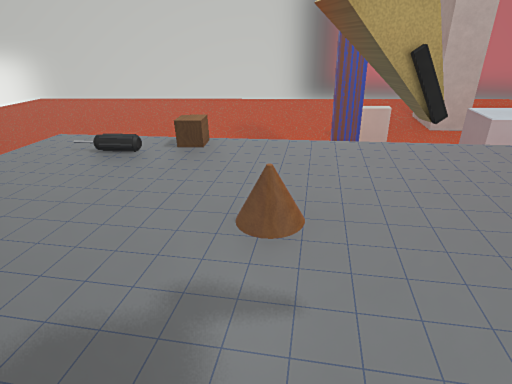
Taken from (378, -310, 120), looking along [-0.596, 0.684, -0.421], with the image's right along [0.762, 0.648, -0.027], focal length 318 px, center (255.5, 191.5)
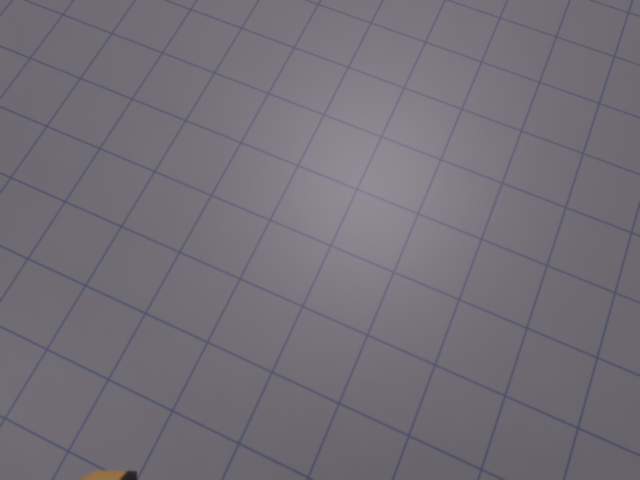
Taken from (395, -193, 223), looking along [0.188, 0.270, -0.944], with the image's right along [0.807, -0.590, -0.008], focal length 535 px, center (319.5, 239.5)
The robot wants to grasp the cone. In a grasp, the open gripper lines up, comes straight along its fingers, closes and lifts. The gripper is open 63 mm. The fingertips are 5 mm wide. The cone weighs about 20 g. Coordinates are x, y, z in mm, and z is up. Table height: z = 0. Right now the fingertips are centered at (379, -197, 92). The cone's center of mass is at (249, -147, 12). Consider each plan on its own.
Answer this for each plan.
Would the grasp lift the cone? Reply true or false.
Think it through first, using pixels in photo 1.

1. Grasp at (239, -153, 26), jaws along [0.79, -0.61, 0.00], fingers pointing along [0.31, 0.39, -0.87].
Open fingertips: (245, 171) and (263, 206)
Their height above the table: 26 mm
Way in: clear.
The fingers overlap it by 2 mm from their tips.
They only catch its edge, so the first finger pushes it aside.
Answer: false

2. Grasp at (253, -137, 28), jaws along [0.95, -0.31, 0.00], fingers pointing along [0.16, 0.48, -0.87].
Open fingertips: (258, 169) and (310, 197)
Their height above the table: 28 mm
Way in: clear.
The fingers overlap it by 20 mm from their tips.
They meet a corner or a slope.
That's too steep for friction to hold.
Answer: false
